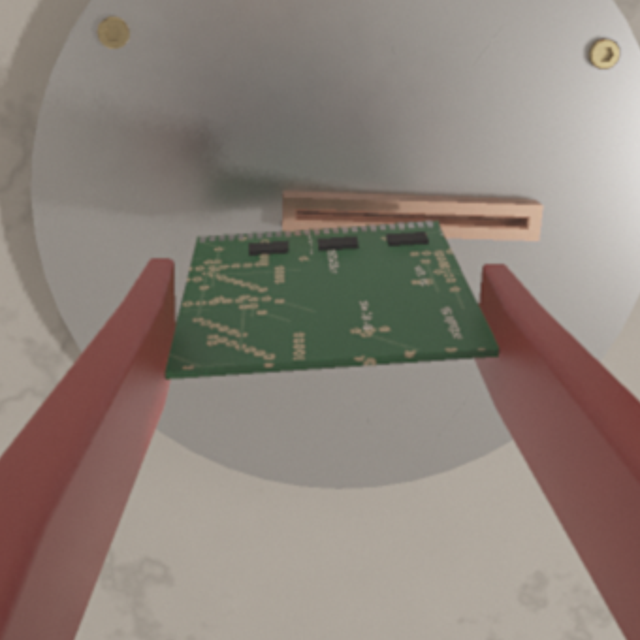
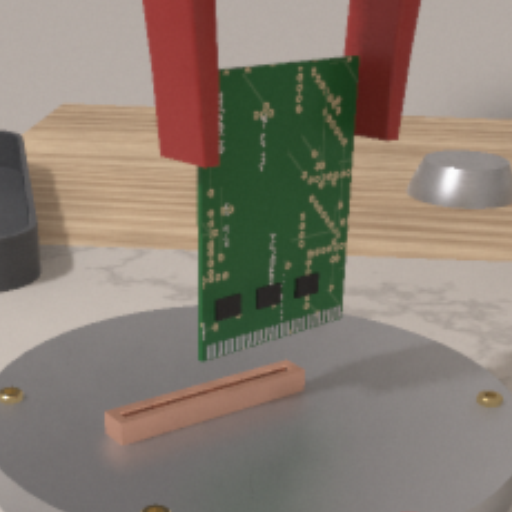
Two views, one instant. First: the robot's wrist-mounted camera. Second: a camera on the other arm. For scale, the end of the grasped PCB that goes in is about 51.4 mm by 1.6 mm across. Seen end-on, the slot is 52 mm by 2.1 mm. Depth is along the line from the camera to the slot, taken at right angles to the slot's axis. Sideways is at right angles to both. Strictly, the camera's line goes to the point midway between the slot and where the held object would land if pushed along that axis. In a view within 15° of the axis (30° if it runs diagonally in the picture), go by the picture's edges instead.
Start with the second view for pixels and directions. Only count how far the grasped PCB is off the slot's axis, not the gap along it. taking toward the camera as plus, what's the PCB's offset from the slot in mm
-14.1 mm

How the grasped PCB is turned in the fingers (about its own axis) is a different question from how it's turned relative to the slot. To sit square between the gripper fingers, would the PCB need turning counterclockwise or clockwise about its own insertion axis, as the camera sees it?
Clockwise

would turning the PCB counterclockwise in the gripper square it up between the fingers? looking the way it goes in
no

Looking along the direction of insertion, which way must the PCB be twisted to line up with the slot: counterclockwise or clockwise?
clockwise

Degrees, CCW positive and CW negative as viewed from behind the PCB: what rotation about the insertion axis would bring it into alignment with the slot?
-6°

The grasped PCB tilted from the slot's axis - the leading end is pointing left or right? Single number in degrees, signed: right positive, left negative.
1

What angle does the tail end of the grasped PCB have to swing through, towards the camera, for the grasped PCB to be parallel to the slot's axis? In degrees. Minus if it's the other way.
3

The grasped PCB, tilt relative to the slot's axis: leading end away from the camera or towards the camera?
Towards
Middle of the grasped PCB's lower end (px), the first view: [317, 231]
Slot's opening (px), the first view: [413, 219]
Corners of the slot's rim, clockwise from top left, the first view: [297, 211], [527, 218], [526, 227], [297, 220]
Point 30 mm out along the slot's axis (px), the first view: [434, 257]
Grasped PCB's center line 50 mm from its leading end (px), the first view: [328, 322]
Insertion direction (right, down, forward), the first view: [-0.06, -0.31, 0.95]
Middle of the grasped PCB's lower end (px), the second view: [273, 338]
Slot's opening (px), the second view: [209, 389]
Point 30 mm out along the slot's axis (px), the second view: [211, 277]
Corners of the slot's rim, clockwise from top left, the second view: [121, 412], [284, 365], [289, 368], [126, 416]
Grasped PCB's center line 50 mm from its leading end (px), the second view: [280, 139]
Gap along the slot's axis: 8.7 mm
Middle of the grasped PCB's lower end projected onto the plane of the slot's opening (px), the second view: [272, 369]
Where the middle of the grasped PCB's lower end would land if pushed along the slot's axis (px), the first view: [315, 221]

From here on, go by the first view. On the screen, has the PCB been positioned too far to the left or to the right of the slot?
It has been positioned too far to the left.

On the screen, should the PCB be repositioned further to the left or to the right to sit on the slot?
It should be repositioned further to the right.

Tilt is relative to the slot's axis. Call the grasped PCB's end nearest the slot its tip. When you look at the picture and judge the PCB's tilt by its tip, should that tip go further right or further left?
The tip should go further left.

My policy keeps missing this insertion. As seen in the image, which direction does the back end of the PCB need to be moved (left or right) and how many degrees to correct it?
Right, 2 degrees
